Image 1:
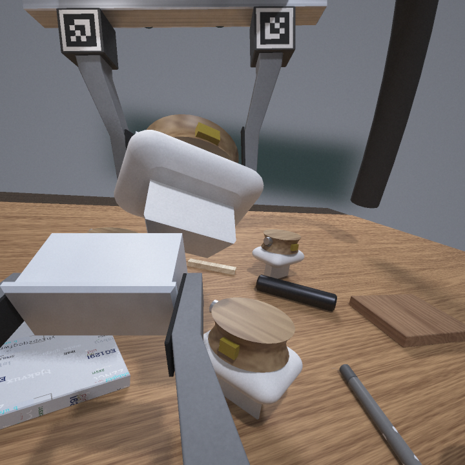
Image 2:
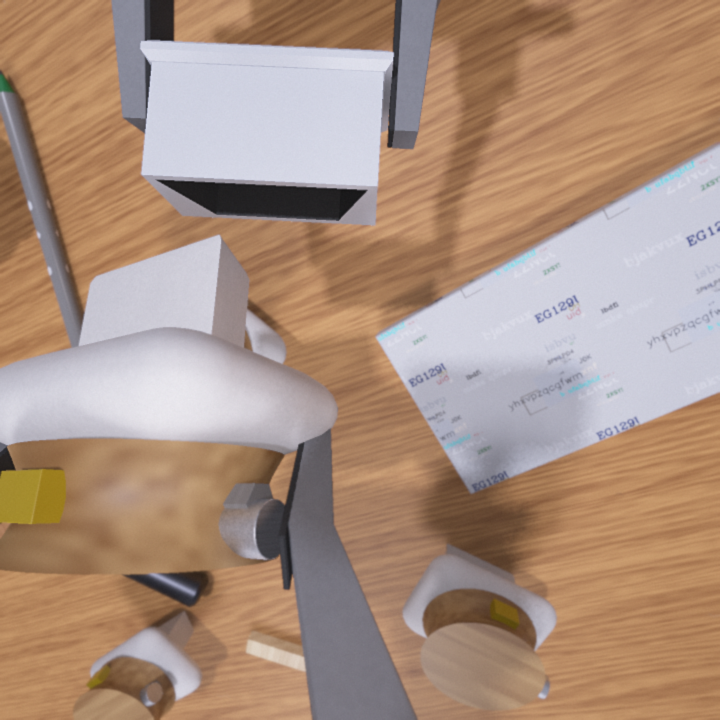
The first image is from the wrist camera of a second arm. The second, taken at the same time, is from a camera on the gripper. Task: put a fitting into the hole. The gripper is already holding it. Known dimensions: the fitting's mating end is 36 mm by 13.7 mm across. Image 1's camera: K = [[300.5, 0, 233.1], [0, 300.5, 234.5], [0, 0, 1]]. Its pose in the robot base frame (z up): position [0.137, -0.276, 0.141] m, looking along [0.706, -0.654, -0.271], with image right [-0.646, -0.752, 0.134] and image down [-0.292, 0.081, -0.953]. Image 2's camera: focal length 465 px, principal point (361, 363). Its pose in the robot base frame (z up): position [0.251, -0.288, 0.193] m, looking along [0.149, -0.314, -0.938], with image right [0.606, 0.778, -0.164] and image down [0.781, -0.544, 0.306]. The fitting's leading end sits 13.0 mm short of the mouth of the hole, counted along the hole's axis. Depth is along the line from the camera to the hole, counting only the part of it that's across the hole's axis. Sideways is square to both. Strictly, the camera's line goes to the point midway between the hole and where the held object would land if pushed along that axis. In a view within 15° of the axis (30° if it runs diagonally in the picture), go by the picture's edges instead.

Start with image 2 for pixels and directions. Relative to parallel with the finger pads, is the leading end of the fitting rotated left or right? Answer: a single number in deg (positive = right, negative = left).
0
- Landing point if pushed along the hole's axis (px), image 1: (181, 266)
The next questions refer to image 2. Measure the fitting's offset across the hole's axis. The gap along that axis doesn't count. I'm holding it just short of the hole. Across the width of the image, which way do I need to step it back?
To the right.
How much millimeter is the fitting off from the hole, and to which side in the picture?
15.8 mm to the left
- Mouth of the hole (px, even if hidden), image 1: (123, 254)
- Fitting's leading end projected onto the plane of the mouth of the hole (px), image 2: (185, 209)
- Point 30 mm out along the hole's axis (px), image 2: (258, 357)
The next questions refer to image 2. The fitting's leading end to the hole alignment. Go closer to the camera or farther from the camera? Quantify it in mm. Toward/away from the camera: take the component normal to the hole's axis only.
11.1 mm closer
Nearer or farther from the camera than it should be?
farther
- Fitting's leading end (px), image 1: (185, 242)
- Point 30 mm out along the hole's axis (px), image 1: (144, 205)
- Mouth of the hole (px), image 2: (269, 202)
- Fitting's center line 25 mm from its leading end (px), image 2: (164, 392)
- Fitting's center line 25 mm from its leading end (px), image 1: (188, 196)
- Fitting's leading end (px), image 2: (179, 271)
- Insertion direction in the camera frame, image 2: [0.06, -1.00, 0.08]
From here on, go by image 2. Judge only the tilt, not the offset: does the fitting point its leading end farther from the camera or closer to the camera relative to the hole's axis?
Farther
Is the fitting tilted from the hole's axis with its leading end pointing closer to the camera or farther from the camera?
Farther
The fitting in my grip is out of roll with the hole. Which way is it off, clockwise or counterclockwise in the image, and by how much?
Counterclockwise, by 28°.
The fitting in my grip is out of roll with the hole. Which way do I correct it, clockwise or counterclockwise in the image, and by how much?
Clockwise, by 28°.
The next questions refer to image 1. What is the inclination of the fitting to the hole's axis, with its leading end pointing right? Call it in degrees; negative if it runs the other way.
7
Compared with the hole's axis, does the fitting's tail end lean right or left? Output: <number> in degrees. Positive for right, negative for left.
-7
